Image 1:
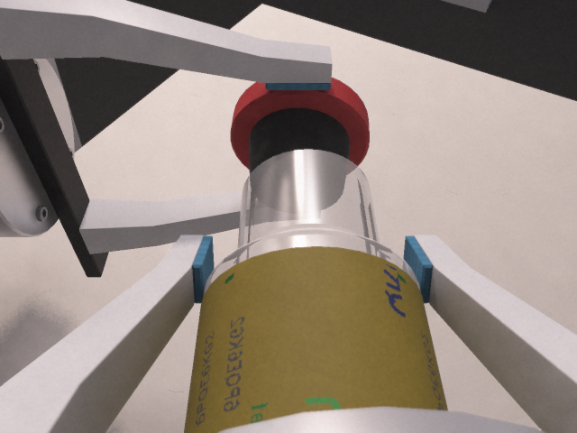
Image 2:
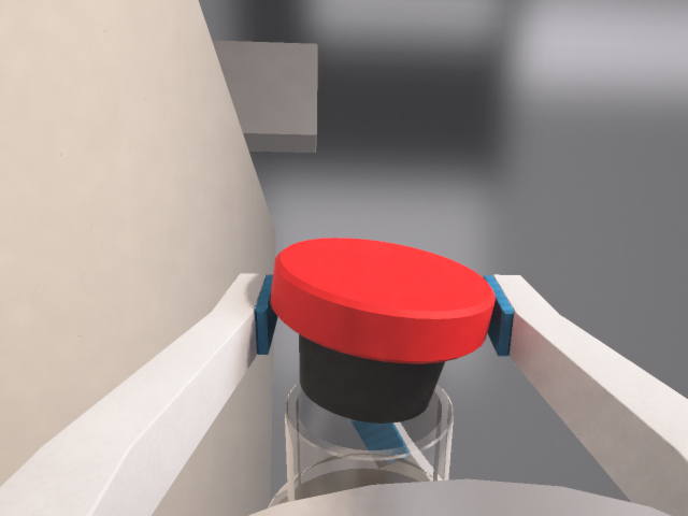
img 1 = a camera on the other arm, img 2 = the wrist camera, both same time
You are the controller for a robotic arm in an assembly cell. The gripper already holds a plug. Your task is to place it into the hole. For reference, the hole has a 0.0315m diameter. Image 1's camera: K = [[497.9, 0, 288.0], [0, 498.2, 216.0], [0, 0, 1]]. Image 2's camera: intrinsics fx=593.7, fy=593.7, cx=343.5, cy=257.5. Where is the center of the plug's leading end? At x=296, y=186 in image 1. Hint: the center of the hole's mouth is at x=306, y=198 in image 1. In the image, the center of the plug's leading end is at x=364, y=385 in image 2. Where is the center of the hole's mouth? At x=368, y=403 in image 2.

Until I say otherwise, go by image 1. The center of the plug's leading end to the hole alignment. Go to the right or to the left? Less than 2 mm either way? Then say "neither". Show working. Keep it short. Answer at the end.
Leading end at x=296, y=186, hole at x=306, y=198
Gap along the axis ≈ 6.0 mm
Pushed straight in, it lands at x=297, y=201
Its miss has a component of 9.0 px to the left
Scale that way ≈ 3.53 px/mm
Offset = 9.0 / 3.53 = 2.5 mm
Final answer: Right

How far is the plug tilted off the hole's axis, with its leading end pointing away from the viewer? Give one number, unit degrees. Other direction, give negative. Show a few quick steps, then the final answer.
Leading end at x=296, y=186
20 mm back along its center line: x=299, y=137
If it were straight, that would be at x=295, y=143
The difference has a component of 7.1 px toward the viewer
At about 2.5 px/mm, that's 7.1 / 2.5 = 2.8 mm
Its back end leans asin(2.8 / 20) = 8° that way, so its leading end points away from the viewer
Final answer: +8

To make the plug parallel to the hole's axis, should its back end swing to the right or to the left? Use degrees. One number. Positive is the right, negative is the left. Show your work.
Leading end at x=296, y=186
20 mm back along its center line: x=299, y=137
If it were straight, that would be at x=295, y=143
The difference has a component of 4.3 px to the right
At about 3.15 px/mm, that's 4.3 / 3.15 = 1.4 mm
Its back end leans asin(1.4 / 20) = 4° that way, so its leading end points to the left
Final answer: -4

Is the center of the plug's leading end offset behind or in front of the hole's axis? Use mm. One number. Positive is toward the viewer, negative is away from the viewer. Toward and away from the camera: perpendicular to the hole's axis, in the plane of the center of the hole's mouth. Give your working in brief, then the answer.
Image 1: leading end at x=296, y=186, hole at x=306, y=198
Image 2: leading end at x=364, y=385, hole at x=368, y=403
Let g be the gap along the axis, d the offset away from image 1's camera, and s the offset to the right in image 1
s ≈ -2.6 mm
In image 1 it looks 3.6 mm out along the axis: 0.7 g - 0.71 d - 0.01 s = 3.6
In image 2 it looks -0.9 mm across the axis (right is positive): -1.0 d + 0.01 s = -0.9
Solving: g = 6.0 mm, d = 0.9 mm
Final answer: -0.9

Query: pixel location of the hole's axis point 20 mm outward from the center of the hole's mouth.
x=304, y=153

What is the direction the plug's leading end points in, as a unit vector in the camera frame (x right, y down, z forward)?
[-0.06, 0.82, -0.57]

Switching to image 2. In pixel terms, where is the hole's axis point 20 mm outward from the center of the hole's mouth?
x=370, y=320

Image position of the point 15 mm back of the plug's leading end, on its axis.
x=376, y=320

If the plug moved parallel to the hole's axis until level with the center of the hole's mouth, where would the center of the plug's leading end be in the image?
x=364, y=410

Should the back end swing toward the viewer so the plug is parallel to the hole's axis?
Yes

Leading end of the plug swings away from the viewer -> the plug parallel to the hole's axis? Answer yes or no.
Yes
